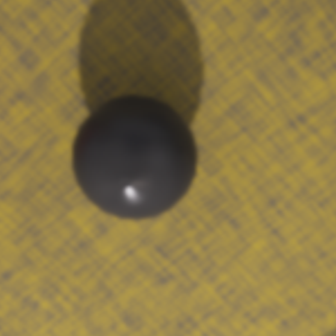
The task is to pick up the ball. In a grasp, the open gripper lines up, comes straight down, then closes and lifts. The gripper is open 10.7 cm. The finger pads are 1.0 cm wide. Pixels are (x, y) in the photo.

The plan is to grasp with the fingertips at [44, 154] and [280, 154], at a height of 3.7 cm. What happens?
It's held firmly, and lifts cleanly.
